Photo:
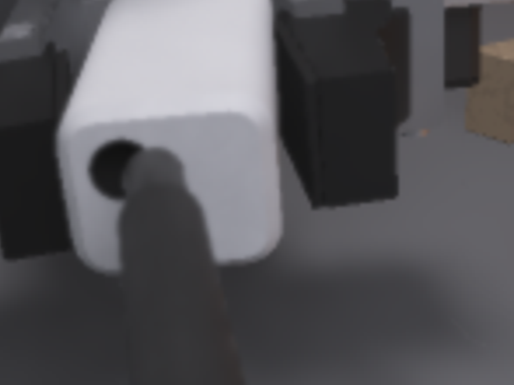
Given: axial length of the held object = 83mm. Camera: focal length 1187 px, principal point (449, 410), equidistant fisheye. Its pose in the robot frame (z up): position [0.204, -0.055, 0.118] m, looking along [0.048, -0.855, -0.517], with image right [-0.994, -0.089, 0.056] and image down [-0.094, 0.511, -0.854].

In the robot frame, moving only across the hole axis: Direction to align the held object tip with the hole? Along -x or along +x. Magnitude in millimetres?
+x, 4.2 mm
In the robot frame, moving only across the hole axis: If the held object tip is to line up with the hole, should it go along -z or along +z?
-z
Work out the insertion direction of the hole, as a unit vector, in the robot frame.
[0.23, -0.97, 0.09]
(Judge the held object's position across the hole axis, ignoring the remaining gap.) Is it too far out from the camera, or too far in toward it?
Too far in toward the camera, 3.0 mm.
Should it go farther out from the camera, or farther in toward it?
Farther out from the camera, 3.0 mm.
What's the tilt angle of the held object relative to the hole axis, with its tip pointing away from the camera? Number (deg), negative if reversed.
+5
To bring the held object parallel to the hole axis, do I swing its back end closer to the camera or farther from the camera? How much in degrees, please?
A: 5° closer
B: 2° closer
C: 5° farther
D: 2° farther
C
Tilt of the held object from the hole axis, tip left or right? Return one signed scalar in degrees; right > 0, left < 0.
-7
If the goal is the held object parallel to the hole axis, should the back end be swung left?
Yes
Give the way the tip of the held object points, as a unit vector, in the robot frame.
[0.36, -0.93, 0.03]
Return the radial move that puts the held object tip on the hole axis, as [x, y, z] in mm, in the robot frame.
[4.2, 0.8, -2.0]
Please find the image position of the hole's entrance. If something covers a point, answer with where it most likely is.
(122, 170)
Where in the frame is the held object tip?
(154, 174)
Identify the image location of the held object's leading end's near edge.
(160, 146)
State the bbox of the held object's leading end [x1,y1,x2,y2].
[124, 146, 184, 202]
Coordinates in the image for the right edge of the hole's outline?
(153, 176)
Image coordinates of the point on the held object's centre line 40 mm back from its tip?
(182, 358)
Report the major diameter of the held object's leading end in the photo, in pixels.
61 px
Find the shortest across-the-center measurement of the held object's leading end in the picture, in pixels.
56 px
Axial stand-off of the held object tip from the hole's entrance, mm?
5.6 mm
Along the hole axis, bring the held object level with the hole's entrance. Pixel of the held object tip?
(158, 153)
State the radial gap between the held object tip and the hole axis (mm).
4.7 mm
